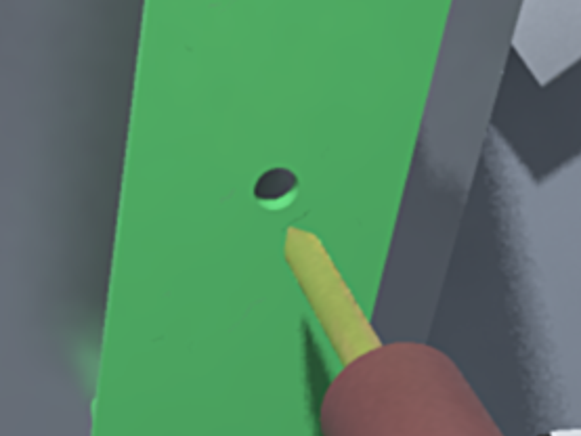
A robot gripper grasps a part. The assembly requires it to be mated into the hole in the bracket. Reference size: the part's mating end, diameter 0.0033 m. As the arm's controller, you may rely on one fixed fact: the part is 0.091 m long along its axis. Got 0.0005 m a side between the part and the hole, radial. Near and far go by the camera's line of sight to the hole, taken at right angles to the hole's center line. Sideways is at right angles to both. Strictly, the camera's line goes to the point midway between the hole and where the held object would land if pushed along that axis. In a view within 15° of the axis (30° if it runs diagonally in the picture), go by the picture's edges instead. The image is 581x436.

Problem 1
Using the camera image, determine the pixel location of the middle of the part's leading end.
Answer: (290, 229)
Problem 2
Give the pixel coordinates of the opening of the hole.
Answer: (276, 188)
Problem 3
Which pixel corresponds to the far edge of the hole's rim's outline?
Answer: (283, 207)
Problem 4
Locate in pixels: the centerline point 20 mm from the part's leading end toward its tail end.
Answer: (343, 321)
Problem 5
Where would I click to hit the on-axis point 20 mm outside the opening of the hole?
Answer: (319, 294)
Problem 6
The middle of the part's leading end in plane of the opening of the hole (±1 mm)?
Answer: no
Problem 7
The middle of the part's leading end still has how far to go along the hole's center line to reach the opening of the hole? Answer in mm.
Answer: 7.2 mm
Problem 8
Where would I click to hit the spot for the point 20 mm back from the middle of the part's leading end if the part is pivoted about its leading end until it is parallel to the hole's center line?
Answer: (336, 344)
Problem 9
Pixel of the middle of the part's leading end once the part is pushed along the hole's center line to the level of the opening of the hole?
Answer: (276, 193)
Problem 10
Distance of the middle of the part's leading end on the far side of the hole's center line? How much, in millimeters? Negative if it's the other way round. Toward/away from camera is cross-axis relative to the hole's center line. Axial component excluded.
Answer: +0.5
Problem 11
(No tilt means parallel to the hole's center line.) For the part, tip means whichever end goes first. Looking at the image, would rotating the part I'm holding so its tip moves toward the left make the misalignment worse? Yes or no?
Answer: Yes
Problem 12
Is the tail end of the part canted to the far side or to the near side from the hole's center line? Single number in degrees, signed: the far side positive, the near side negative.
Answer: -5
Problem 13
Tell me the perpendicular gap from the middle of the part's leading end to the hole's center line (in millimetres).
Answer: 0.5 mm
